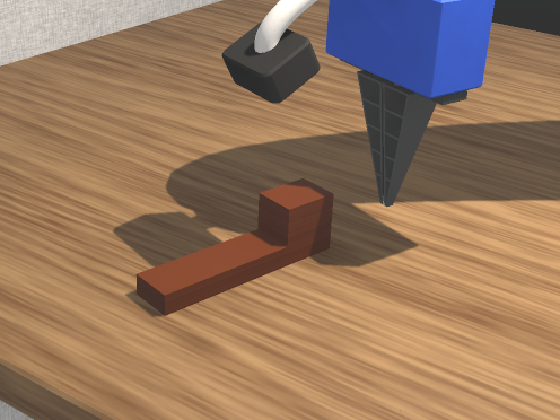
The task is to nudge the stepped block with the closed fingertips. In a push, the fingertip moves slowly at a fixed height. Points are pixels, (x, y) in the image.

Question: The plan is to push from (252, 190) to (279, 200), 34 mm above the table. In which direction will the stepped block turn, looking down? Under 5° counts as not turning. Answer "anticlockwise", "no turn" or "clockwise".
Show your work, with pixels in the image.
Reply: In the image, it goes mostly right.
The center of mass is at (259, 242). Projected to the push's height, it's at (260, 215).
The push's line passes above the center of mass.
Pushing right, above the center of mass, turns it clockwise.
Answer: clockwise
